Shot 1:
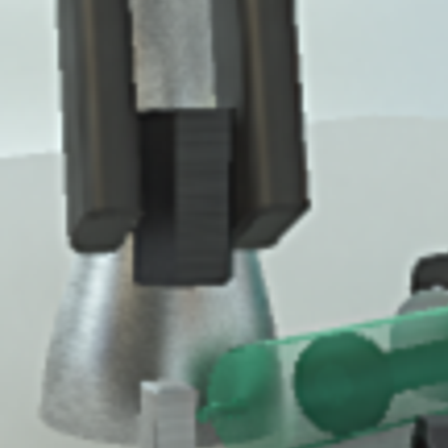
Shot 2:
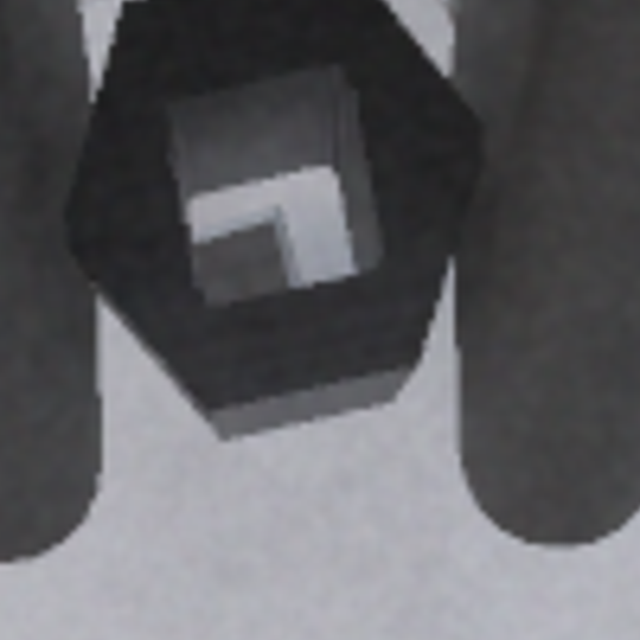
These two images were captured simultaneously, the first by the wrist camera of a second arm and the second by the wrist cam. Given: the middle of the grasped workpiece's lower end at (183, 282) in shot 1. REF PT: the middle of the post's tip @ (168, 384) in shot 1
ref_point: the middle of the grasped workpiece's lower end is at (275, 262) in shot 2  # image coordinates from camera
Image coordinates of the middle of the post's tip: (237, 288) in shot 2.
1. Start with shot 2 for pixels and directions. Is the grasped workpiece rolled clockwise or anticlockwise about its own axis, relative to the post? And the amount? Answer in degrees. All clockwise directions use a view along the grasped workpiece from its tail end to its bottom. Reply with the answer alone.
4 degrees clockwise
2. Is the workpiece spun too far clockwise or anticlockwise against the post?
clockwise
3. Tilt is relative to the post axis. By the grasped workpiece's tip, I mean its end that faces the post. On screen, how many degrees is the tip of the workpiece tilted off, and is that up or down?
3°, down
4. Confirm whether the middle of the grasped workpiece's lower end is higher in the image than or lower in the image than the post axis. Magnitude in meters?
0.001 m higher
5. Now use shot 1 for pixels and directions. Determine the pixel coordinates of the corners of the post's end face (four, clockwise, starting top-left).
(144, 381), (177, 379), (193, 386), (159, 389)
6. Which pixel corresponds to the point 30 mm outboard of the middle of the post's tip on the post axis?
(175, 177)
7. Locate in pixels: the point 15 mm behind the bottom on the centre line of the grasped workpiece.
(184, 177)
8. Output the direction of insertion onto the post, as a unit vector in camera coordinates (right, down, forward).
[0.00, 0.97, 0.25]
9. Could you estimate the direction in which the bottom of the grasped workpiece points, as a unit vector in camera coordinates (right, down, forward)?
[0.02, 0.98, 0.19]
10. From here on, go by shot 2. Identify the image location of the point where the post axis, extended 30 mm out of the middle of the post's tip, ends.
(237, 262)
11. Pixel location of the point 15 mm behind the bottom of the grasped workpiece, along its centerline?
(274, 220)
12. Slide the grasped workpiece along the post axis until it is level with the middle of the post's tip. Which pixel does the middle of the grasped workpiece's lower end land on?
(271, 275)
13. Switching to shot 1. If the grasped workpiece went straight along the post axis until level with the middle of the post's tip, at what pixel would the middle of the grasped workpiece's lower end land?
(179, 383)
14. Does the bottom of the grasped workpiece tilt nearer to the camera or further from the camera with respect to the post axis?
nearer
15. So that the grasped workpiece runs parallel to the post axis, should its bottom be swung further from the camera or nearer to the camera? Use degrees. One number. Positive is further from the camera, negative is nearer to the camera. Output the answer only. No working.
3
